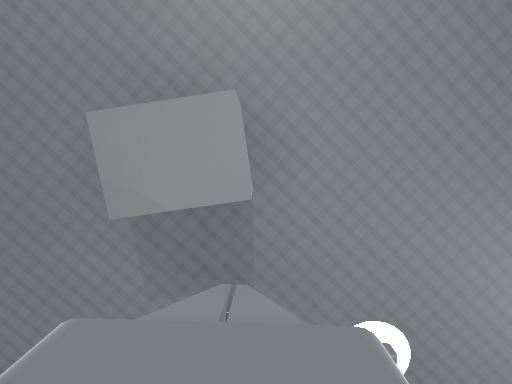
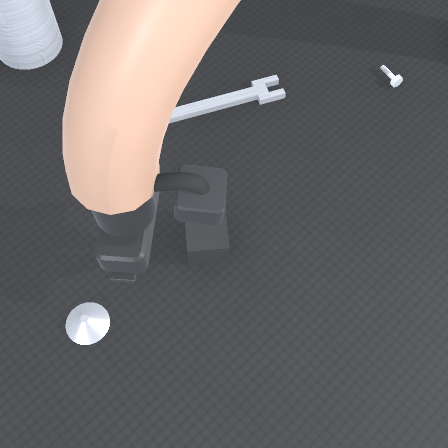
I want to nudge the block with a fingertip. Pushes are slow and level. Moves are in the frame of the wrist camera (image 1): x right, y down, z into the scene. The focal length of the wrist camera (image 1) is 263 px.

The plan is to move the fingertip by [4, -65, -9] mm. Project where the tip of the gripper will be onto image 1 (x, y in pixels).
[242, 159]

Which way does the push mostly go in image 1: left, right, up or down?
up

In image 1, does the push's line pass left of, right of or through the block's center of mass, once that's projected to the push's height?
Right of it

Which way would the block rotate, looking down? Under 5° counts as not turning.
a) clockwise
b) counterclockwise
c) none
b
